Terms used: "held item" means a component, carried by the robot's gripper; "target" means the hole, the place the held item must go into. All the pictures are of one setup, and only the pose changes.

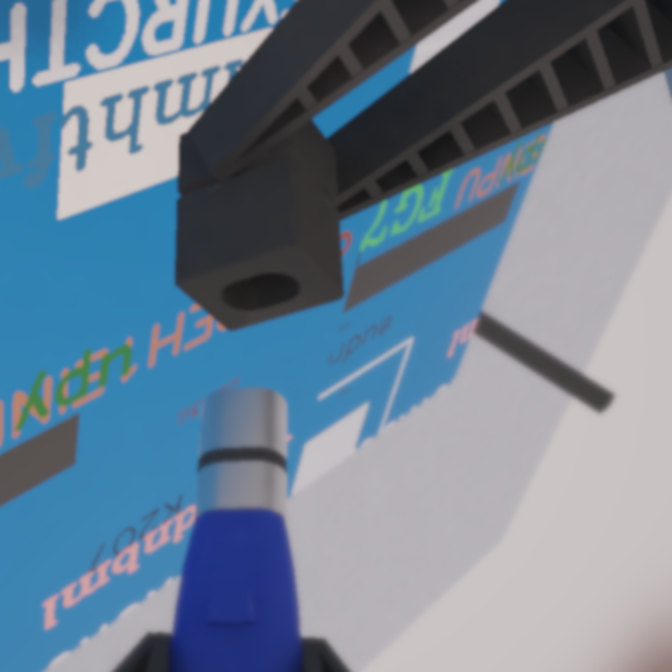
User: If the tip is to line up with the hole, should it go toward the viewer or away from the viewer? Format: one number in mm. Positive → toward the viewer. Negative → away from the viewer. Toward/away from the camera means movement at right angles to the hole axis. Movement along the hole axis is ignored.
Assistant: -3
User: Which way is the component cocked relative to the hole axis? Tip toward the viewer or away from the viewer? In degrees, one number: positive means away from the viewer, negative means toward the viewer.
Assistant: 8
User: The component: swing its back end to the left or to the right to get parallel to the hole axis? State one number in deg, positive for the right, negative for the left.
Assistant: 2
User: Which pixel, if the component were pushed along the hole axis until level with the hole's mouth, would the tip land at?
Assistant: (243, 279)
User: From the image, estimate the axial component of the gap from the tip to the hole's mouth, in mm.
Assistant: 17

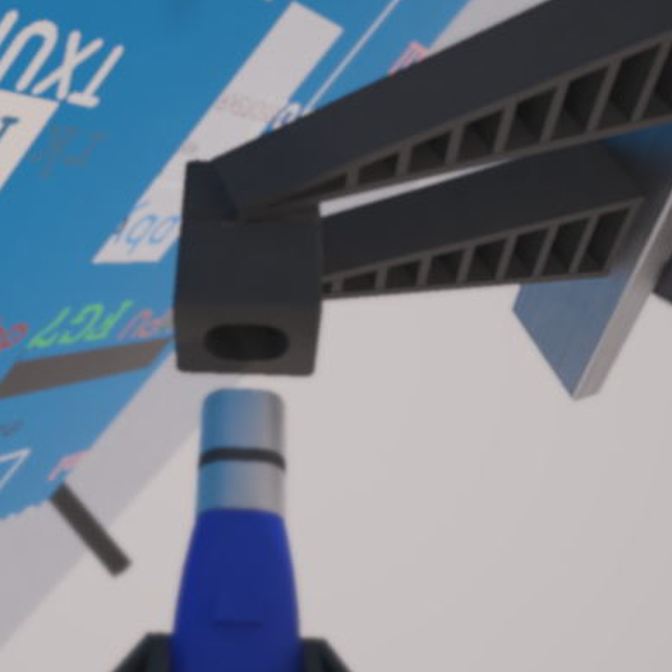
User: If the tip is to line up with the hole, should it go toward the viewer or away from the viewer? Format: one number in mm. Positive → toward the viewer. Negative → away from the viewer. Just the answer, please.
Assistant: 0
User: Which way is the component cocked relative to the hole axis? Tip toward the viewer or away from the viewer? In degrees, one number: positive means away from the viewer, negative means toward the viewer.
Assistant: 0
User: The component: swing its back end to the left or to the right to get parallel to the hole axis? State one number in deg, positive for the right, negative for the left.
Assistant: 0
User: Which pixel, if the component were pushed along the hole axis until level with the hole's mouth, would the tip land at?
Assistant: (246, 342)
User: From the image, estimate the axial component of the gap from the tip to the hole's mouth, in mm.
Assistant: 9

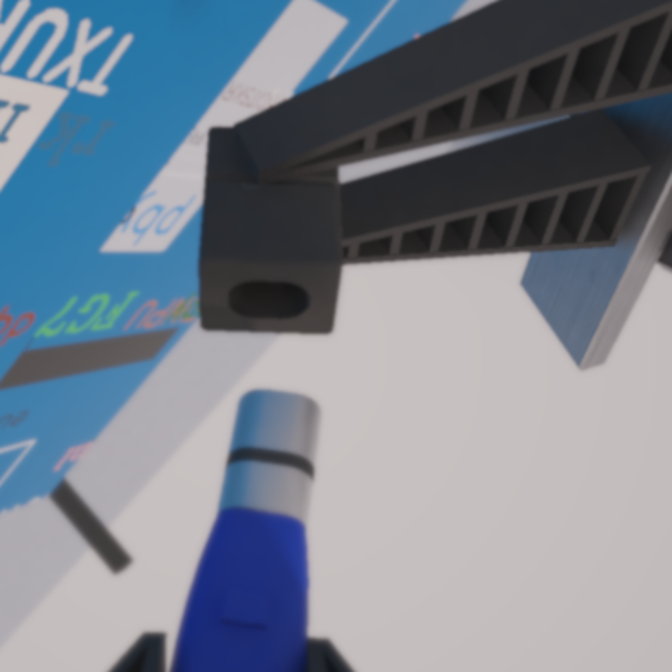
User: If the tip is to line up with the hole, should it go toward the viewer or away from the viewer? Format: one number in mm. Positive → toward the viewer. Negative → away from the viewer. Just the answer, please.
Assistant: -1
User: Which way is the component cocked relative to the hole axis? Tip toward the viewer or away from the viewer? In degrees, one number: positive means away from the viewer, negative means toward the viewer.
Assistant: 0
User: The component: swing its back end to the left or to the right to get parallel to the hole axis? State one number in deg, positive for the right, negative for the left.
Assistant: 7
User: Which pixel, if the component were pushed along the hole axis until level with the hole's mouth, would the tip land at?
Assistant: (281, 297)
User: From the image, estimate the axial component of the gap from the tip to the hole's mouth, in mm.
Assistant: 16

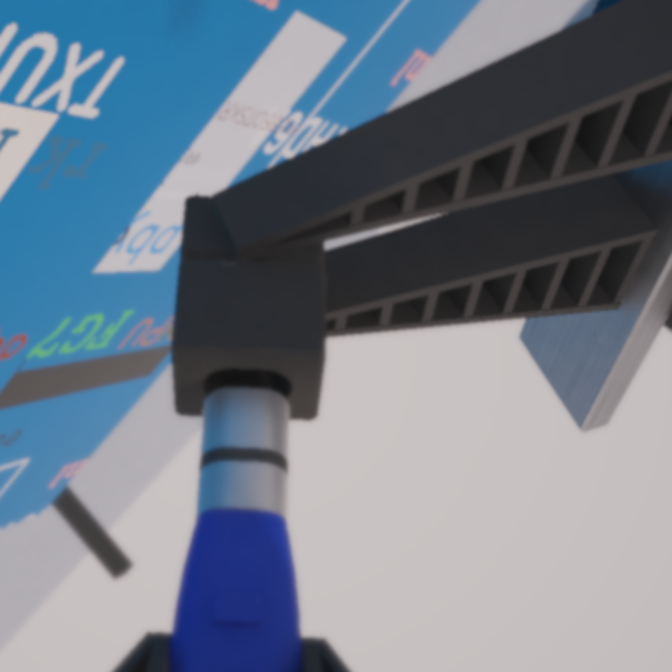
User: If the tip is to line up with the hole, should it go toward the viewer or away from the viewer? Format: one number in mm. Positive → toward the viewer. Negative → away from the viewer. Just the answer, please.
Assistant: 0
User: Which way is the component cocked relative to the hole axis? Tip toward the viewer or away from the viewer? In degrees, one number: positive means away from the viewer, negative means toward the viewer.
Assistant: 0
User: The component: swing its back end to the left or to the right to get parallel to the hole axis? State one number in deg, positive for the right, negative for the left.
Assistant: 0
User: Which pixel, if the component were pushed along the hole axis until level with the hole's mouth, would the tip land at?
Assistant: (247, 388)
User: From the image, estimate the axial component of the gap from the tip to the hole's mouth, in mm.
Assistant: 2

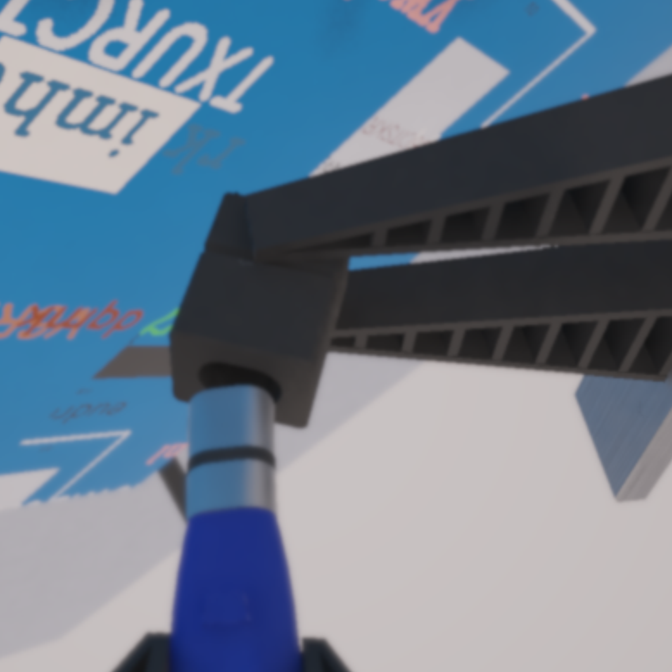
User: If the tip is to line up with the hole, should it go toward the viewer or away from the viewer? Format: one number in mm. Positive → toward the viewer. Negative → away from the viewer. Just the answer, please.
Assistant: -2
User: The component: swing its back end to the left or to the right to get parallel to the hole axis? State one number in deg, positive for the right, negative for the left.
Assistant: -16
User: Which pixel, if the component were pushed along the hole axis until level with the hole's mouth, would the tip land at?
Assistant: (240, 373)
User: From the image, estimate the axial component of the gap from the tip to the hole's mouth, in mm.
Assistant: 4

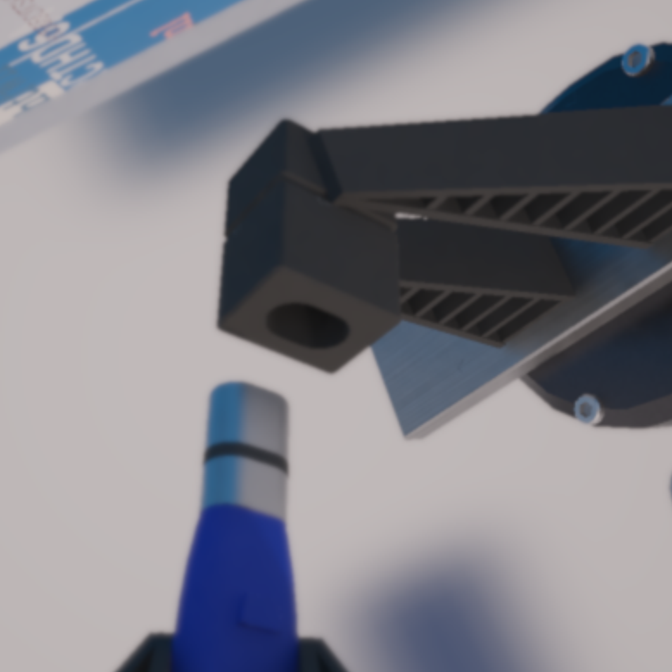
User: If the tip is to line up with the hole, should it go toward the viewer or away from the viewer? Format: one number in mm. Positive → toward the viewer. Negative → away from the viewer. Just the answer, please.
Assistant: 3
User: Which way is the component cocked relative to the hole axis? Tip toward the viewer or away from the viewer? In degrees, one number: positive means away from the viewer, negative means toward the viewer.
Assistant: 0
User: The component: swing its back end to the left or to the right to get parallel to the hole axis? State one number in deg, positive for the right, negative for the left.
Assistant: 0
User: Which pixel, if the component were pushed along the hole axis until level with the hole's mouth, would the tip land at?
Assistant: (252, 339)
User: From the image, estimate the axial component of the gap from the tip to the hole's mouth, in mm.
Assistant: 8

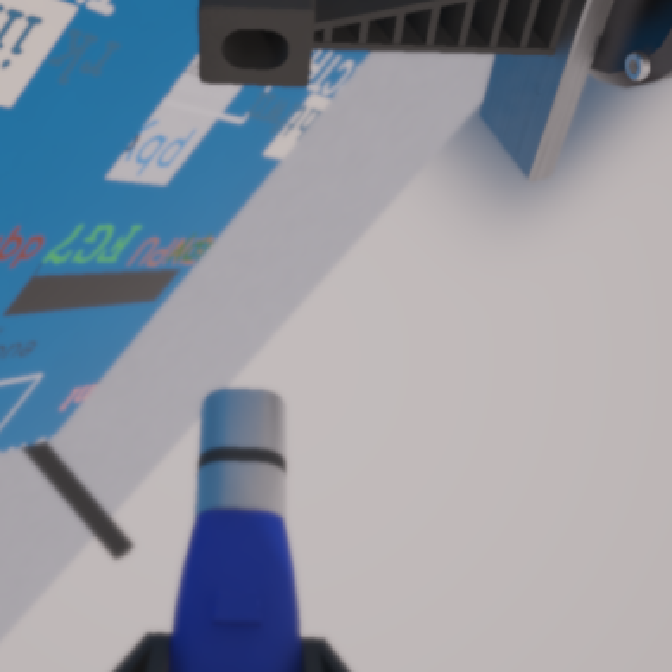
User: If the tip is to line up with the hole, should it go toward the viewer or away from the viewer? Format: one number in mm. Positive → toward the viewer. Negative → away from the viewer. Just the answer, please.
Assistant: 0
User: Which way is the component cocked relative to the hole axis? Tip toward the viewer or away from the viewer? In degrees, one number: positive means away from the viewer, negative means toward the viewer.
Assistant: 0
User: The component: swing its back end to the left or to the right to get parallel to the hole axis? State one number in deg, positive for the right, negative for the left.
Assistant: 0
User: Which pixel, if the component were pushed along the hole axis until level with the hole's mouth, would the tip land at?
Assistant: (256, 48)
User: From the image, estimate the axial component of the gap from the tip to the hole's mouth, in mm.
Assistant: 64

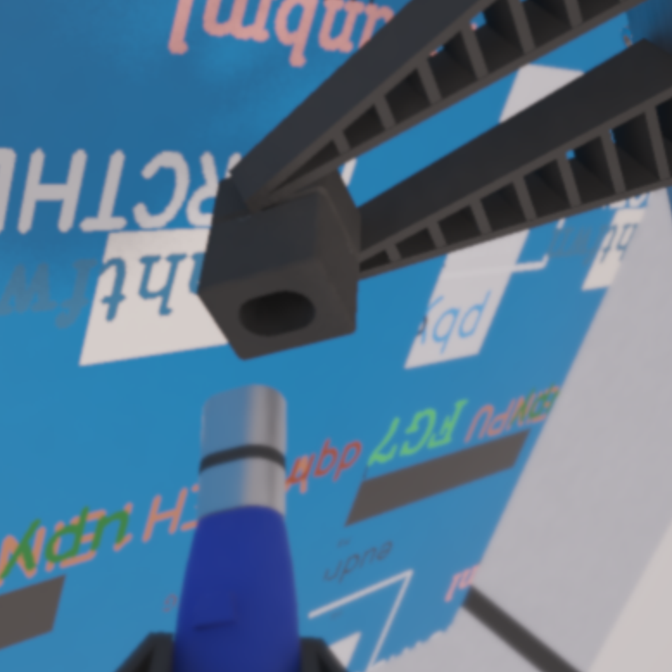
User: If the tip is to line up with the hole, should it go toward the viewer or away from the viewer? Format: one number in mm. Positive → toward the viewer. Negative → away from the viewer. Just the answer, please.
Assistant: -4
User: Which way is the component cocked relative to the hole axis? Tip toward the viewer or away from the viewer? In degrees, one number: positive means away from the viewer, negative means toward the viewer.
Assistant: -6
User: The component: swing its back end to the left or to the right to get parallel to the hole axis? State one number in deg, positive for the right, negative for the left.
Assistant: -5
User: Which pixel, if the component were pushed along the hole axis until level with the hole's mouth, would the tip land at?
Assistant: (260, 288)
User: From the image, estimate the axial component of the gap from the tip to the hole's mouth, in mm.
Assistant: 19
